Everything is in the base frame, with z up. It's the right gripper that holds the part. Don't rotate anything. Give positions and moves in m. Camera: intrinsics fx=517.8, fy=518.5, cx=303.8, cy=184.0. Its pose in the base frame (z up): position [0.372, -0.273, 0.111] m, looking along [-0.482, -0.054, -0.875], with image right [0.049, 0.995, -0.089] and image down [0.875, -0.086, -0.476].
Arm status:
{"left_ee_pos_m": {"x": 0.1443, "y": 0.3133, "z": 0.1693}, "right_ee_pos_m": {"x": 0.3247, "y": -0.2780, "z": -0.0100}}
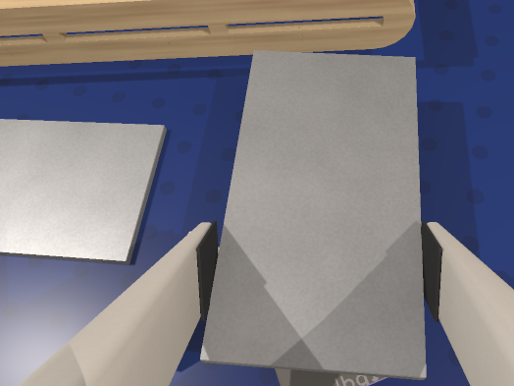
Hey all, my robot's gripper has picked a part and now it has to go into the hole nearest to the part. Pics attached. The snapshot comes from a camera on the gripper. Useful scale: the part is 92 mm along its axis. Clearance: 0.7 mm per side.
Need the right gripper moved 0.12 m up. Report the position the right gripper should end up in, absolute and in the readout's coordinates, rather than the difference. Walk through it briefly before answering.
Now at {"x": 0.3247, "y": -0.2780, "z": -0.0100}
Move by {"x": 0.0000, "y": 0.0000, "z": 0.1200}
x: 0.3247 + 0.0000 = 0.3247
y: -0.2780 + 0.0000 = -0.2780
z: -0.0100 + 0.1200 = 0.1100
So: {"x": 0.3247, "y": -0.2780, "z": 0.1100}
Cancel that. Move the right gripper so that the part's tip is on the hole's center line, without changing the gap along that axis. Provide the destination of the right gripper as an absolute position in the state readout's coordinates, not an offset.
{"x": 0.3240, "y": -0.2874, "z": -0.0097}
